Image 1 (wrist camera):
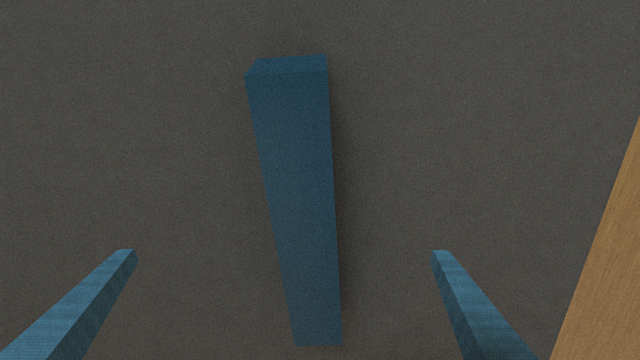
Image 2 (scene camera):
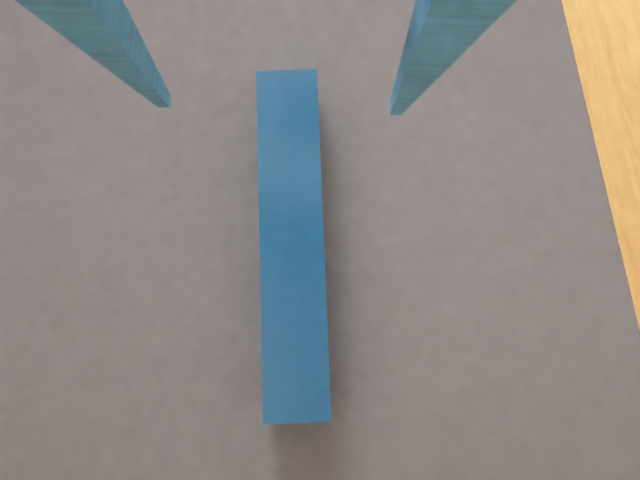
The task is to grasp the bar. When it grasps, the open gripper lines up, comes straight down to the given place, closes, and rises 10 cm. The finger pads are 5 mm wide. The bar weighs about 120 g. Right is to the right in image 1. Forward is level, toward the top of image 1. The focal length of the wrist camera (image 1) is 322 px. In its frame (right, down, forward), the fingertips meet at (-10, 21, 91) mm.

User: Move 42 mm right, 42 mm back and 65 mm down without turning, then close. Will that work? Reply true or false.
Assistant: false

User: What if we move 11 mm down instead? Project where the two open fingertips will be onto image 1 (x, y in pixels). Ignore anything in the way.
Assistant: (153, 229) and (420, 229)

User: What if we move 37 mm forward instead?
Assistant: (86, 130) and (461, 131)

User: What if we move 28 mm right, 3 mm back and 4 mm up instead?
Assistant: (233, 274) and (534, 274)
